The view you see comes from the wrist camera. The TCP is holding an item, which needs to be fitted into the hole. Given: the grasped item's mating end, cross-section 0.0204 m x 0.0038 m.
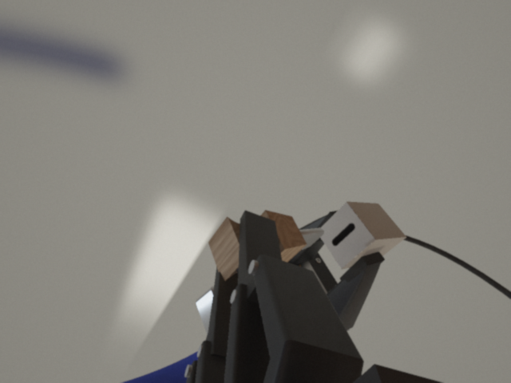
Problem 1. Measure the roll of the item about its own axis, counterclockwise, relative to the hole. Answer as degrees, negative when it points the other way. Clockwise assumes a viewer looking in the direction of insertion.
-4
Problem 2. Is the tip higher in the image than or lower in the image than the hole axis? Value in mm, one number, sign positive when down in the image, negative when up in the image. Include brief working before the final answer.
Tip at (315, 238), hole at (343, 234)
Gap along the axis ≈ 26.6 mm
Pushed straight in, it lands at (340, 236)
Its miss has a component of 1.6 px down in the image
Scale that way ≈ 1.54 px/mm
Offset = 1.6 / 1.54 = 1.0 mm
Answer: 1.0
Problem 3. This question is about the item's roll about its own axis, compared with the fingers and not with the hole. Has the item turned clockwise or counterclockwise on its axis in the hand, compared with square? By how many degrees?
Clockwise, 13 degrees
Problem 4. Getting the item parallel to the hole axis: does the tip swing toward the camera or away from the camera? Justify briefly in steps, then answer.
Tip at (315, 238)
50 mm back along its center line: (248, 246)
If it were straight, that would be at (252, 242)
The difference has a component of 4.4 px away from the camera
At about 1.28 px/mm, that's 4.4 / 1.28 = 3.4 mm
Its tail end leans asin(3.4 / 50) = 4° that way, so its tip points toward the camera
Answer: Away
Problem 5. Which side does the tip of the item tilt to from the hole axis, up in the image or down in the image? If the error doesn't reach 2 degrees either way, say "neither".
Up
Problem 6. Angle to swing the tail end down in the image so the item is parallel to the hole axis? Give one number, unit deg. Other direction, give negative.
-2
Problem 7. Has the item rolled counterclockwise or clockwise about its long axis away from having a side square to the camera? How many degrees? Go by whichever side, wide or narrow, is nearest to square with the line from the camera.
Counterclockwise, 26 degrees
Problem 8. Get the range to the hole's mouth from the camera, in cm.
21.6 cm
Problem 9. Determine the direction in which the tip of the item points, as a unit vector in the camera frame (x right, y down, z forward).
[0.79, 0.00, 0.61]
